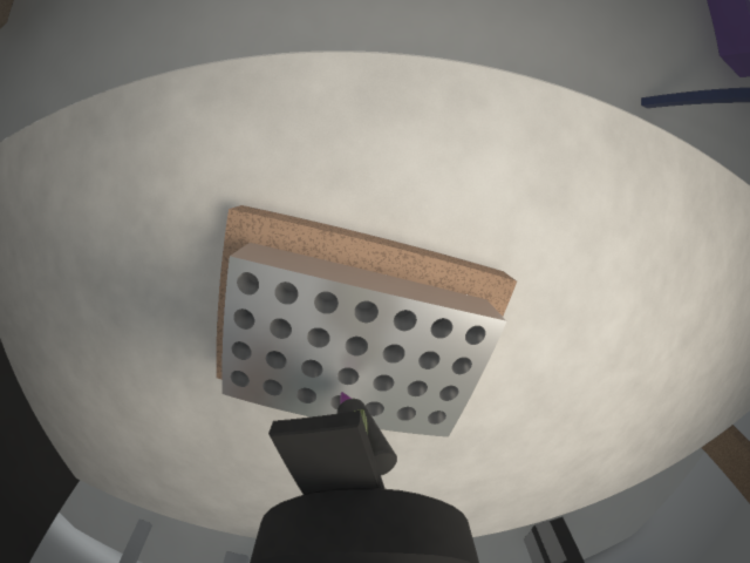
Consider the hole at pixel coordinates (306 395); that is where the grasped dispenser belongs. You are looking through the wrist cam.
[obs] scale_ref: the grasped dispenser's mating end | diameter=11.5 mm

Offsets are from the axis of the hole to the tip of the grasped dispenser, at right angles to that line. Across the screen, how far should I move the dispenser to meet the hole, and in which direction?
21 mm to the left

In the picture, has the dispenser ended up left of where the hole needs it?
No

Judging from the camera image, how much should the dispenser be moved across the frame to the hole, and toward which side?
21 mm toward the left

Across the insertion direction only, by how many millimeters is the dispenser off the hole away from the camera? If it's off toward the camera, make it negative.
-10 mm

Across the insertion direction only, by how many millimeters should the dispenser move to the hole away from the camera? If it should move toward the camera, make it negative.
+10 mm

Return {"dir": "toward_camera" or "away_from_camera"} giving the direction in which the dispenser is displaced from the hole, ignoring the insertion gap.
{"dir": "toward_camera"}

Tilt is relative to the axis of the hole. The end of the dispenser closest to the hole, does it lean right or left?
It leans left.

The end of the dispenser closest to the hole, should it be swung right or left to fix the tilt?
It should be swung right.

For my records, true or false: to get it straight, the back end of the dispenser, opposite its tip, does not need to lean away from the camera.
False

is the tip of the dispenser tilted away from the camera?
yes
